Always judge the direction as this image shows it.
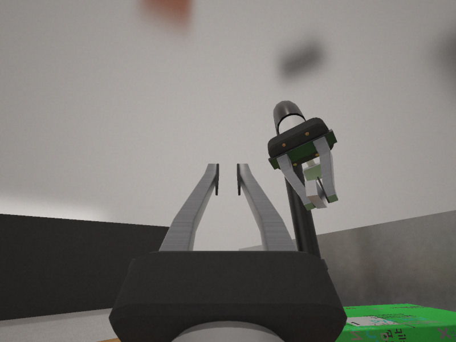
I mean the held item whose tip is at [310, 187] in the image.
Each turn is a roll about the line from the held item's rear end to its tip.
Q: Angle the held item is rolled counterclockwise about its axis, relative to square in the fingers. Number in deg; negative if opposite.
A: -13.0
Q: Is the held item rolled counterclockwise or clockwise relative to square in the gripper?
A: clockwise
